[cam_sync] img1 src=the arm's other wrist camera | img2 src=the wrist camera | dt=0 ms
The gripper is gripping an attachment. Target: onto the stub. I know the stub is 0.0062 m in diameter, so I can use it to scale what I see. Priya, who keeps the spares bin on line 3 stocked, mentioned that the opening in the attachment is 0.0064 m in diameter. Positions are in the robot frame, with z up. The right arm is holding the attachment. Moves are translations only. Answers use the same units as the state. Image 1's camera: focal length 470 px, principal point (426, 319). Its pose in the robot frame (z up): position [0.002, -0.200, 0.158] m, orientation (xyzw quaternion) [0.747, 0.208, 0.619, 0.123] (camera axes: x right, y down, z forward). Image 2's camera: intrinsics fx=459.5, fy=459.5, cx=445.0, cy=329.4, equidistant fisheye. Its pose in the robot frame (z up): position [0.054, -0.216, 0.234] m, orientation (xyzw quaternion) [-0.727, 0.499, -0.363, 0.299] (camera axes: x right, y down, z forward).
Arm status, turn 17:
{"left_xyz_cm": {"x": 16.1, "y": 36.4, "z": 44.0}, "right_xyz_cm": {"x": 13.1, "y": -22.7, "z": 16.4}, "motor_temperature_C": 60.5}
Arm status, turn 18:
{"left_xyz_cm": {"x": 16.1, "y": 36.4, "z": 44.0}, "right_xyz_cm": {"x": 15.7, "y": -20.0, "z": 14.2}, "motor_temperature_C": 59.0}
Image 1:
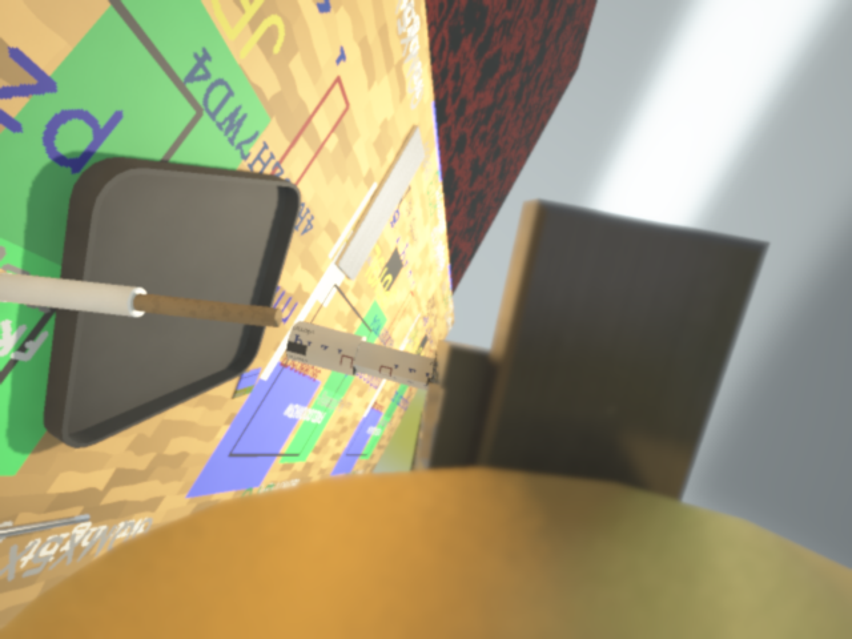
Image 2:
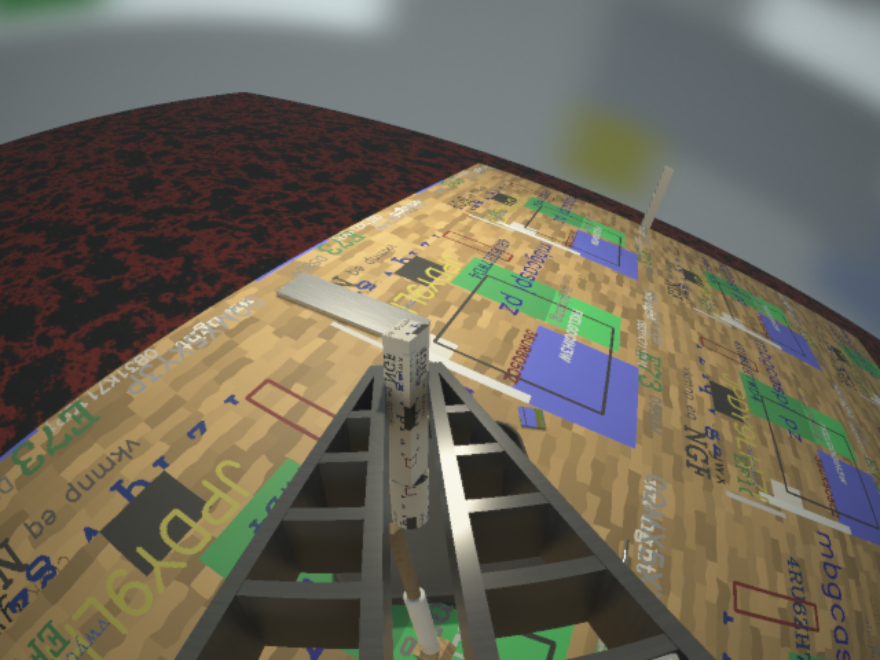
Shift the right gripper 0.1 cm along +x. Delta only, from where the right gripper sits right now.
{"x": 0.1, "y": 0.0, "z": 0.0}
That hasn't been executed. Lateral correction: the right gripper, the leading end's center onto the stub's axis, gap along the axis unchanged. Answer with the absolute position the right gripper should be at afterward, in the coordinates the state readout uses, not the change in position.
{"x": 15.4, "y": -19.4, "z": 14.0}
